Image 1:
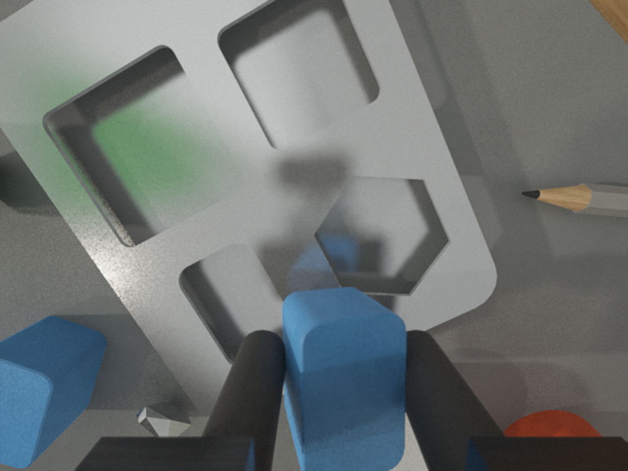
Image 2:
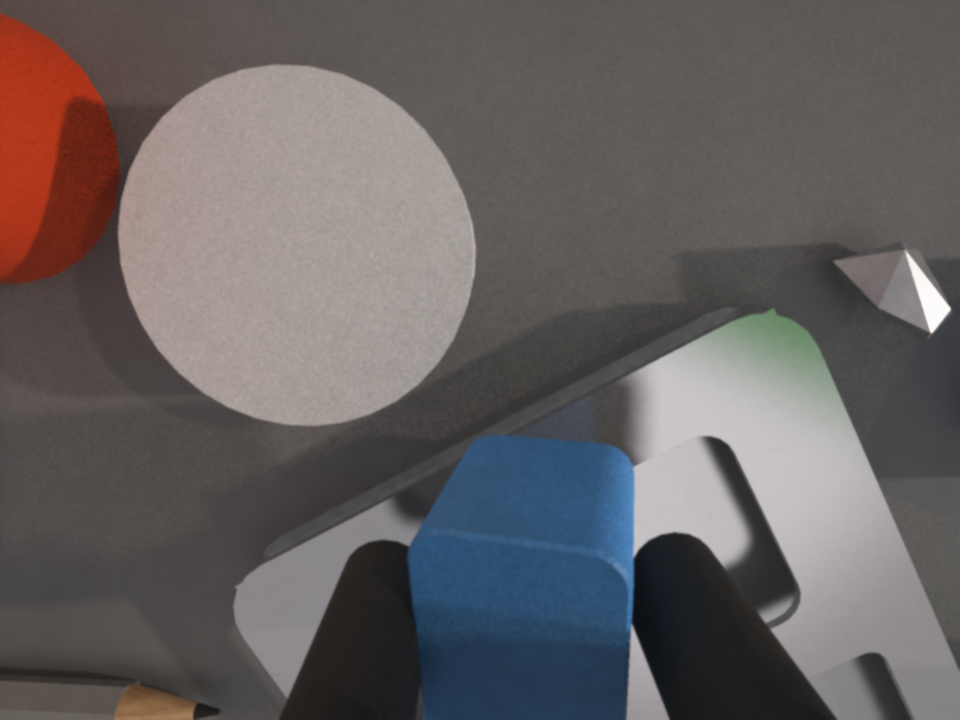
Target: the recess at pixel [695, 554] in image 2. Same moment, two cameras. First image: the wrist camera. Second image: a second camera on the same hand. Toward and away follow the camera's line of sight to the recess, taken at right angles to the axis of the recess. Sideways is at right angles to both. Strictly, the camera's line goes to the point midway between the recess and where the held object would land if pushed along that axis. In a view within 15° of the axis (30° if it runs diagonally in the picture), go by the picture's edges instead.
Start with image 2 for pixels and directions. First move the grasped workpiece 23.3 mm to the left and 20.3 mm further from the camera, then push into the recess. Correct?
Not yet. That move goes the wrong way. Swing the grasped workpiece's back end 17 degrees to the right, pivoting on its leading end. Turn it 27 degrees anticlockwise, as seen from its back end. Move the grasped workpiece 23.3 mm to the right and 20.3 mm further from the camera. Then slide it straight in.

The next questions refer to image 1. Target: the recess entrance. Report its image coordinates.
[240, 308]

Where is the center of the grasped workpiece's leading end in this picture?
[324, 350]

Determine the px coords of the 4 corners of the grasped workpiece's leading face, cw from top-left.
[283, 294], [360, 286], [360, 401], [286, 416]

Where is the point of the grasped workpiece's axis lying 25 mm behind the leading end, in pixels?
[354, 398]

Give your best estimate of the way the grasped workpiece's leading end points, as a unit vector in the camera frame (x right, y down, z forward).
[-0.26, -0.08, 0.96]

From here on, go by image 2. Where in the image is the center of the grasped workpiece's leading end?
[547, 547]

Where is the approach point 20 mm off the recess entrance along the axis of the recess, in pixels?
[744, 625]

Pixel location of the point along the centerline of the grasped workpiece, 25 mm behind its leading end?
[518, 671]

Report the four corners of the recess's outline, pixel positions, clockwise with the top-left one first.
[574, 496], [720, 423], [811, 610], [673, 673]

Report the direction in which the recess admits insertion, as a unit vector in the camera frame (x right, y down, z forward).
[0.00, -0.20, 0.98]

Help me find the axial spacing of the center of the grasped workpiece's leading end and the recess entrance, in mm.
11.4 mm

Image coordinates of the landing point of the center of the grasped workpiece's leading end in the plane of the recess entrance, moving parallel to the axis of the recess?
[541, 514]

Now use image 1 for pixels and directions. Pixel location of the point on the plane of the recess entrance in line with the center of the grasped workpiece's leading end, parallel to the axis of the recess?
[323, 331]
